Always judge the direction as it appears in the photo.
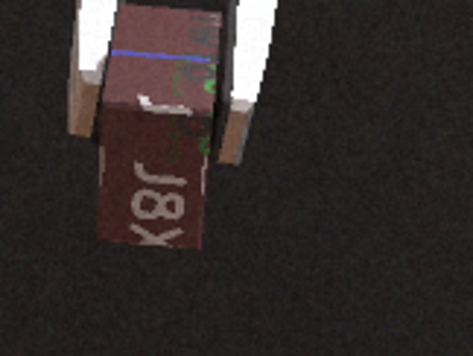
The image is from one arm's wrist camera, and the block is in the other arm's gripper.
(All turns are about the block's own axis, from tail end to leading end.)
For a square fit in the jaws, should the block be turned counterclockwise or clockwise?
Clockwise
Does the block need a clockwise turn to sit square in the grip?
Yes
